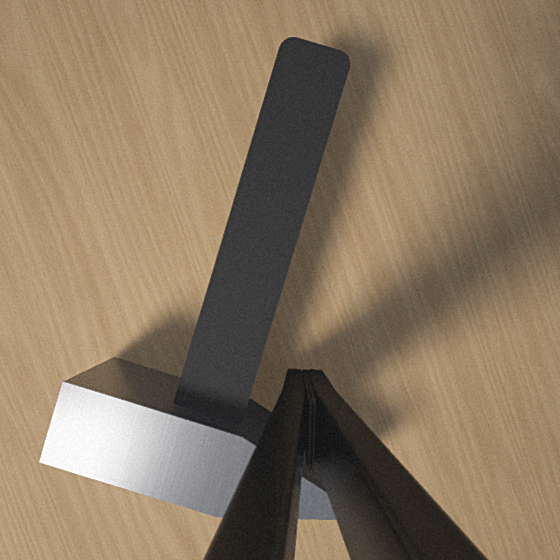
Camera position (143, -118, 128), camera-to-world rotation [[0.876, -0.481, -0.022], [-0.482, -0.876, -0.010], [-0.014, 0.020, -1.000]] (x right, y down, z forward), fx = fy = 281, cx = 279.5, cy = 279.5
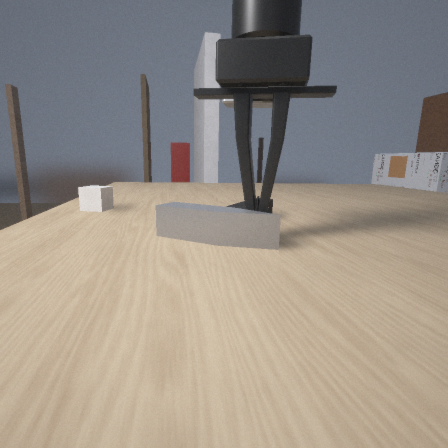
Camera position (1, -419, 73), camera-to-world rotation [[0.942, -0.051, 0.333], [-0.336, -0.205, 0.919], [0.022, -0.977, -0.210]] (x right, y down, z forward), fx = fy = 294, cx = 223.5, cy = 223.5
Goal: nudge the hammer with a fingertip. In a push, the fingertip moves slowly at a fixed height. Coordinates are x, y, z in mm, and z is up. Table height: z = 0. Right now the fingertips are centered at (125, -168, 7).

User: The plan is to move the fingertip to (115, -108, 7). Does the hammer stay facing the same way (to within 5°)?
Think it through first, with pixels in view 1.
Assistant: The push goes from (304, 395) to (215, 284).
In view 1, it goes mostly up.
The center of mass is at (197, 421). Projected to the push's height, it's at (202, 412).
The push's line passes right of the center of mass.
Pushing up, right of the center of mass, turns it counterclockwise.
Answer: No
